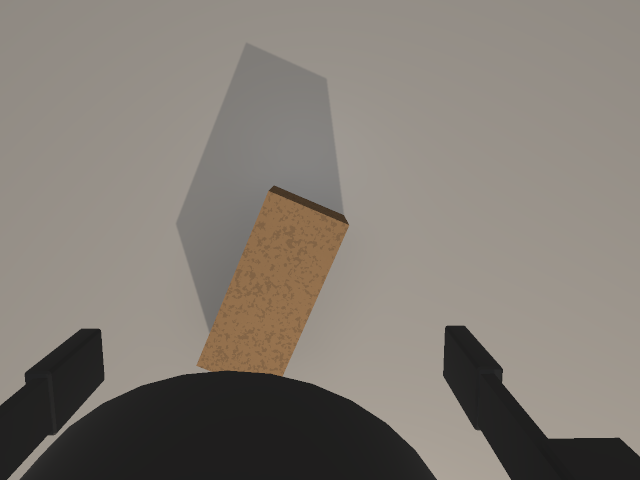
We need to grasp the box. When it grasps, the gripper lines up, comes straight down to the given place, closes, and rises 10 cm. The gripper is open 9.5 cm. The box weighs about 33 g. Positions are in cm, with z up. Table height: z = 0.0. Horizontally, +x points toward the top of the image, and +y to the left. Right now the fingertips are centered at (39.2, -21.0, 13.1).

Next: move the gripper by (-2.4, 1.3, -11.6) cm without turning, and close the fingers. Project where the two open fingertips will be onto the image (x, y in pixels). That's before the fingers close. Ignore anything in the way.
(169, 311) and (358, 309)

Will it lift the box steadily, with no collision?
Yes.

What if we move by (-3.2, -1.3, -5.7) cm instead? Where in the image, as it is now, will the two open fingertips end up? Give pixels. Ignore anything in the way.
(197, 374) and (436, 372)

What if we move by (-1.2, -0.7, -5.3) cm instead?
(179, 331) and (426, 329)

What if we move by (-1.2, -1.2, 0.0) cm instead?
(149, 395) and (484, 391)

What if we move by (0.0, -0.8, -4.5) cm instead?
(173, 306) and (433, 304)

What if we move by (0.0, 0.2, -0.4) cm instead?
(102, 349) and (434, 346)

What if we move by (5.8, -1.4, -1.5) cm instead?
(157, 142) and (485, 142)
